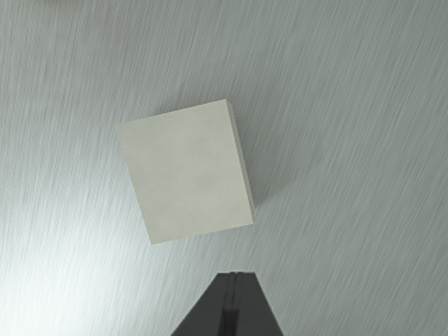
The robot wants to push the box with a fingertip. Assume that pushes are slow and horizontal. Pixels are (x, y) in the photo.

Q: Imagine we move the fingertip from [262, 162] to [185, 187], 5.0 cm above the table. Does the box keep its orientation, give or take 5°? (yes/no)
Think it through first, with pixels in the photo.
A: In the photo, it goes mostly left.
The center of mass is at [192, 172]. Projected to the push's height, it's at [188, 174].
The push's line passes below the center of mass.
Pushing left, below the center of mass, turns it clockwise.
Answer: no
